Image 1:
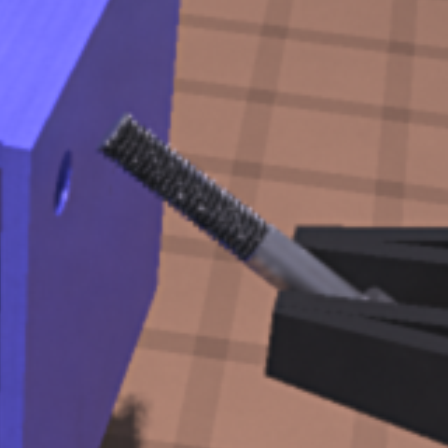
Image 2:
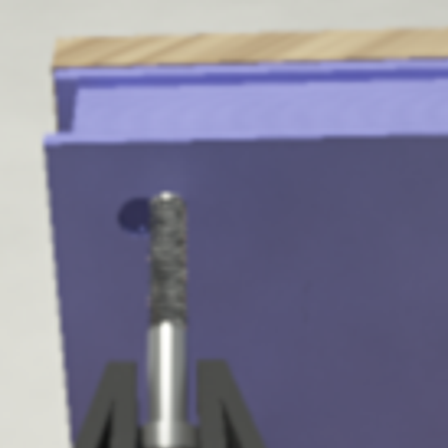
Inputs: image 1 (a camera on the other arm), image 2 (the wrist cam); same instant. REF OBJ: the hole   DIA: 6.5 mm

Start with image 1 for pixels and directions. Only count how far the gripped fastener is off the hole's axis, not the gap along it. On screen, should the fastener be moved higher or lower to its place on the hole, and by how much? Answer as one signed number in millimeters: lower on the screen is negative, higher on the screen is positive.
-5.7 mm

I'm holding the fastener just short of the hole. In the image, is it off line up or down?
up

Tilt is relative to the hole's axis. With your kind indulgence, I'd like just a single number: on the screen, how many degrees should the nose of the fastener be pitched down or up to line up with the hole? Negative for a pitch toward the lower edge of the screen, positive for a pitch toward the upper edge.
-27°

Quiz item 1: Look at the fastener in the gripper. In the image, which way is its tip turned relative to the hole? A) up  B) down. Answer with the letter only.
A

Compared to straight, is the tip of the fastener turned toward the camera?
Yes

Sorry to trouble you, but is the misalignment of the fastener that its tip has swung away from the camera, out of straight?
No
